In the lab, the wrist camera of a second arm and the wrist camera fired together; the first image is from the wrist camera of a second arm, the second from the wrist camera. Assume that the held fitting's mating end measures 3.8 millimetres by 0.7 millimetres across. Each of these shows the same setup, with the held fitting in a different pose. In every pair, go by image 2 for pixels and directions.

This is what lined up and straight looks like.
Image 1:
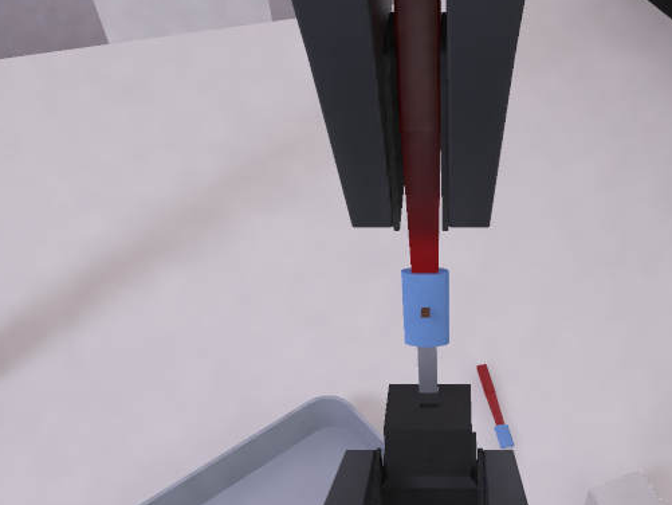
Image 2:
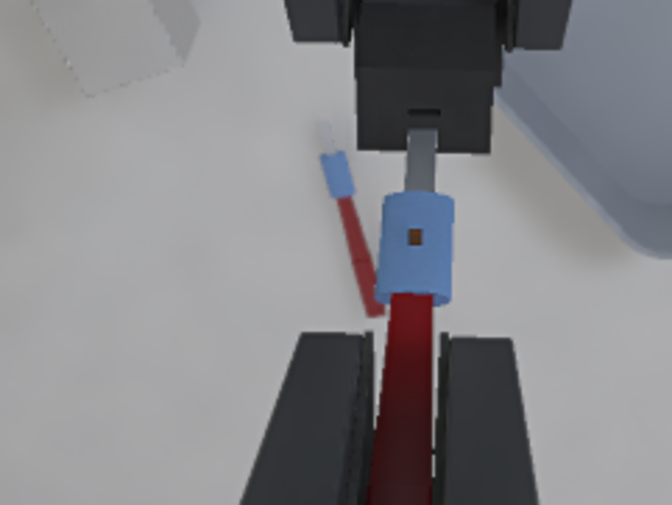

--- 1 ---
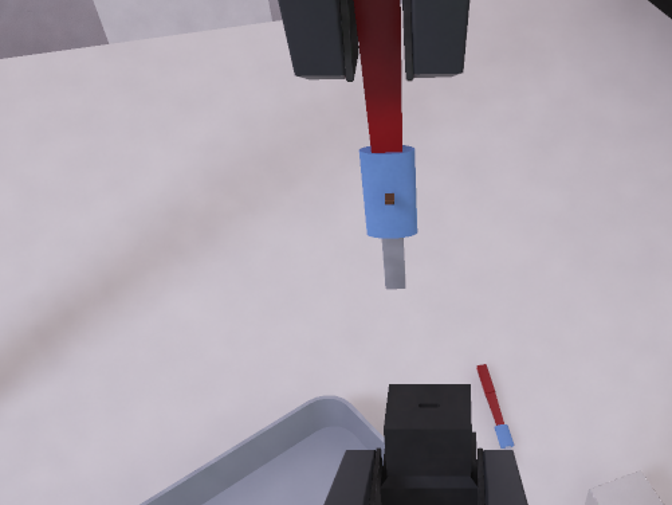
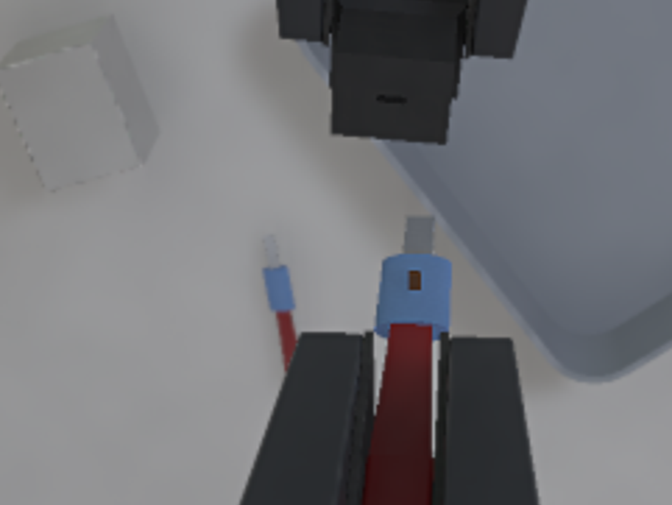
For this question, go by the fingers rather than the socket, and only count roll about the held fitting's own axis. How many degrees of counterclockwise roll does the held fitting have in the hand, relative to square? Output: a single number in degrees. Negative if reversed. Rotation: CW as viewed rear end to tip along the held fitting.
0
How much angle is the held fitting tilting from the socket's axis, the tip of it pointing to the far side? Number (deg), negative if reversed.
10
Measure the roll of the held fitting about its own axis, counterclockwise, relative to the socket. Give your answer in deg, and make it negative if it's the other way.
4
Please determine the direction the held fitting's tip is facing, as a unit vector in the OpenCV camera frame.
[0.02, -0.42, 0.91]
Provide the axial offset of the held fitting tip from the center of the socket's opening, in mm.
28

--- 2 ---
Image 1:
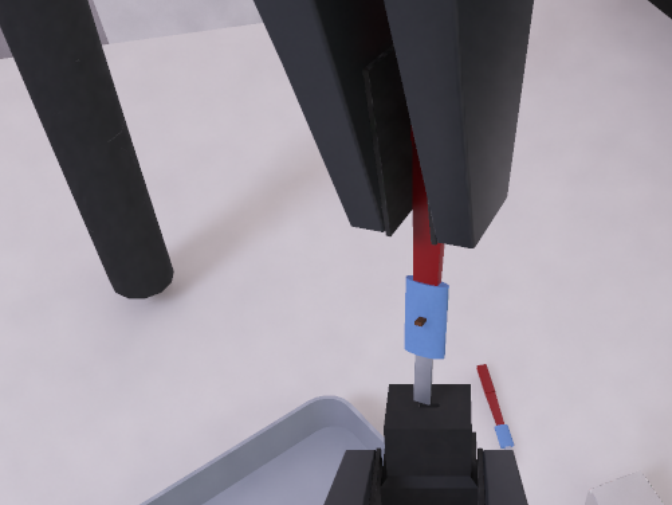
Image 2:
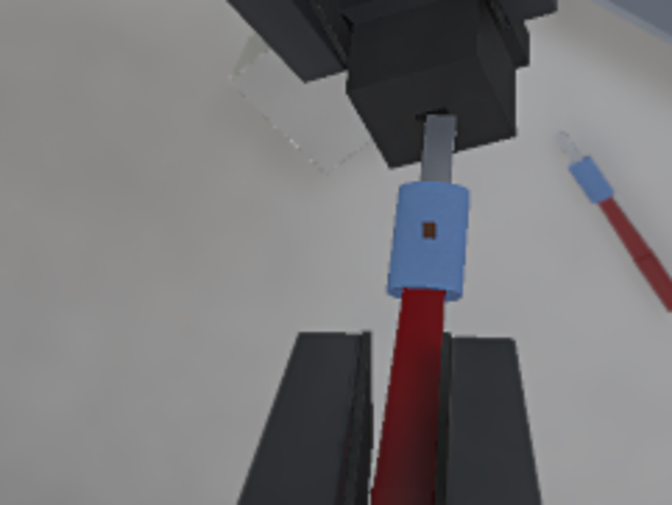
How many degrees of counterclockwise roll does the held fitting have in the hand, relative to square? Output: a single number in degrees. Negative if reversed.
0
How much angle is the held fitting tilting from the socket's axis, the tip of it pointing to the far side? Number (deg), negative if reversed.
-4
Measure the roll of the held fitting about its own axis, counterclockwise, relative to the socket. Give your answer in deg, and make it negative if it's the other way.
-22
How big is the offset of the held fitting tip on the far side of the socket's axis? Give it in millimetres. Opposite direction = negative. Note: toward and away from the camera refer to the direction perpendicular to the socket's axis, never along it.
0
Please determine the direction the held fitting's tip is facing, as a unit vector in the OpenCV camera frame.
[0.07, -0.73, 0.68]
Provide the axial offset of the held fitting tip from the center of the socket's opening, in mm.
1

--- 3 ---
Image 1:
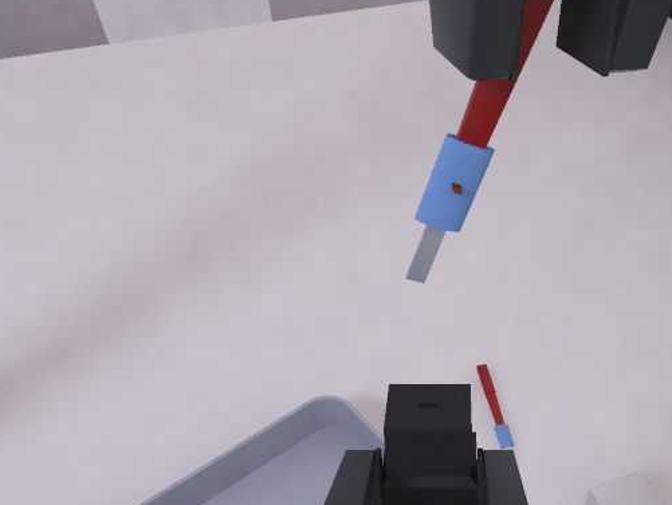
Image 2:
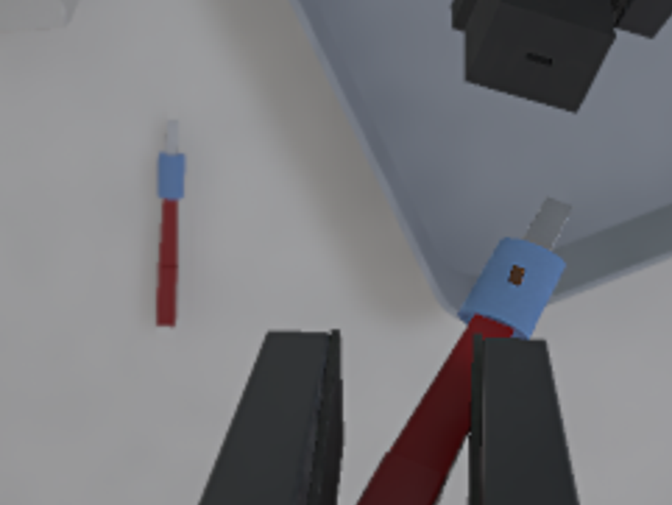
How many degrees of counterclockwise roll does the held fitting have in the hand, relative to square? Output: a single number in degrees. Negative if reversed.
-11
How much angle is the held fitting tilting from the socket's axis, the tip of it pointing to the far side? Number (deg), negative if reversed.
10
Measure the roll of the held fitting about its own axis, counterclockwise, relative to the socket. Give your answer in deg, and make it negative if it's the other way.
9
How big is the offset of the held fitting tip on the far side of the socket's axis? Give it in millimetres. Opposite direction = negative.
3
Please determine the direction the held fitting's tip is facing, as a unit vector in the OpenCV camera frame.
[0.33, -0.47, 0.82]
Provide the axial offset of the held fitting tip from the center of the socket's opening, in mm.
28

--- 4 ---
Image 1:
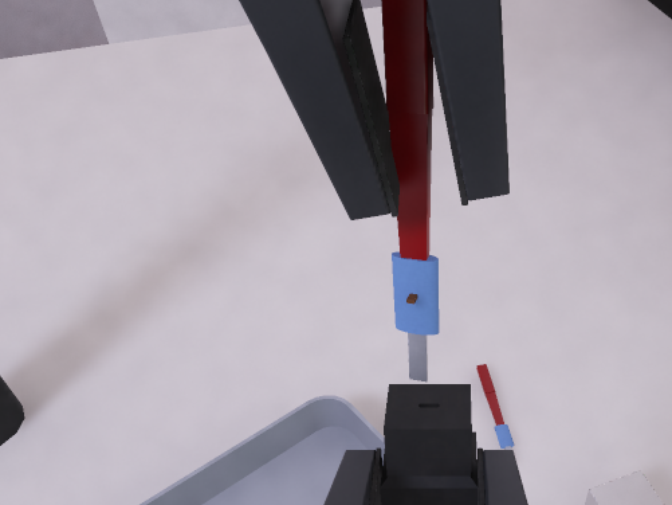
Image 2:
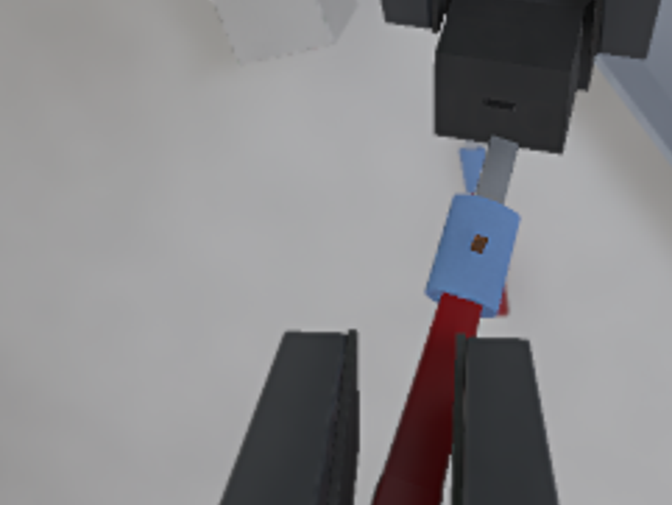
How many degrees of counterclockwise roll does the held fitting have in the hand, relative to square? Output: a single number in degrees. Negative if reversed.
-14
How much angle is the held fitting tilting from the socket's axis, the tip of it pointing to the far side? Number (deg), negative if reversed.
1
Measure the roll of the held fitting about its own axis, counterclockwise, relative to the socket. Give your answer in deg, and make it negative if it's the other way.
-14
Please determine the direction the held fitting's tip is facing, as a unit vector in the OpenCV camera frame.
[0.21, -0.66, 0.72]
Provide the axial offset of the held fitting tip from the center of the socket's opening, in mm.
7

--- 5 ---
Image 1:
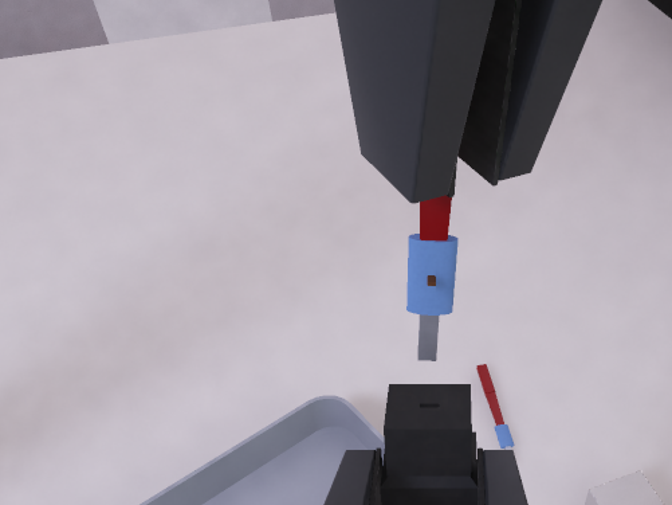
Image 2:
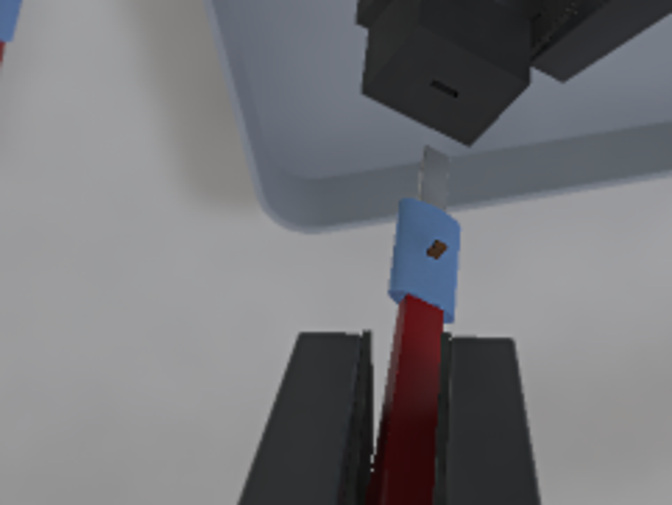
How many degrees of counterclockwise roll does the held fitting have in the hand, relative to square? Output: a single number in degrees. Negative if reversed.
-31
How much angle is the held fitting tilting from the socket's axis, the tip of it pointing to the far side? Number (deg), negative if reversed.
6
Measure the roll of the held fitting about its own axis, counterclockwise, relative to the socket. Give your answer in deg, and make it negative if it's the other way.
1
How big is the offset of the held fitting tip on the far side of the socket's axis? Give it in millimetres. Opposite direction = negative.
1
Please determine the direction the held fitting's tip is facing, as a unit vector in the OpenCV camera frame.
[0.06, -0.63, 0.78]
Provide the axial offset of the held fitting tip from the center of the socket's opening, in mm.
11
